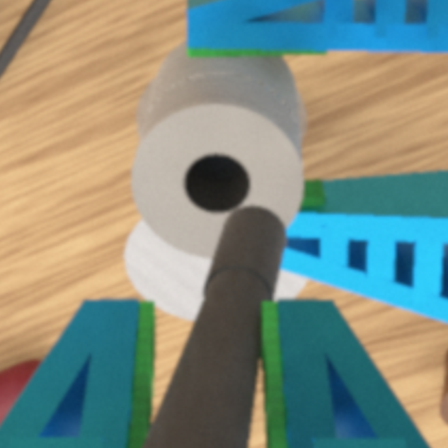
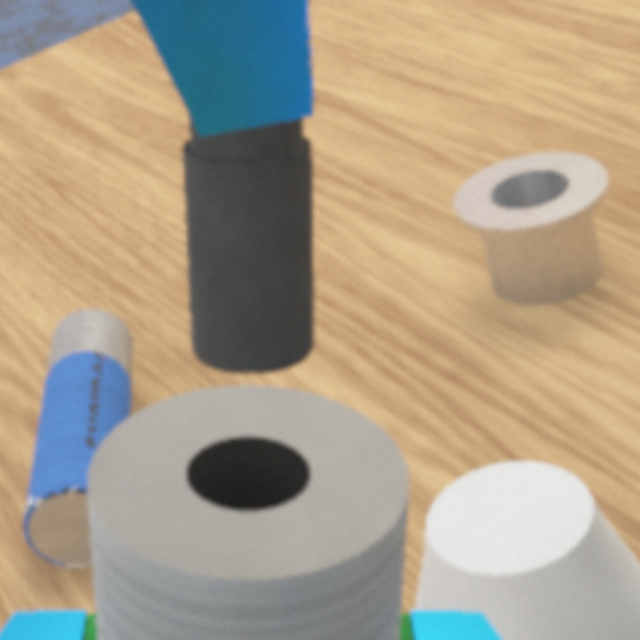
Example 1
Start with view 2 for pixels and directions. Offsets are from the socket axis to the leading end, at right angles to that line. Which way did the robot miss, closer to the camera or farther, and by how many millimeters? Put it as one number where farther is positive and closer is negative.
-4.1 mm
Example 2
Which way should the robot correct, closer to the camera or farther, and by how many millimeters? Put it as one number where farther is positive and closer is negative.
+4.1 mm
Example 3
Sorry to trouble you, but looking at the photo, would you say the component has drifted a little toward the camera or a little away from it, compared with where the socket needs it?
toward
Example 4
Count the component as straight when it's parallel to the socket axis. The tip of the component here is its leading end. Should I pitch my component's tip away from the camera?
Yes.
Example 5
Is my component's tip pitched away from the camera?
No.
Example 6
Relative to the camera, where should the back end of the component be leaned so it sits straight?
Toward the camera
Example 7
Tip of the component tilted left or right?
Right
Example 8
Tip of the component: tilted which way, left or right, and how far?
2° to the right
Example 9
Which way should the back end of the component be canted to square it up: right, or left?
It should be canted right.
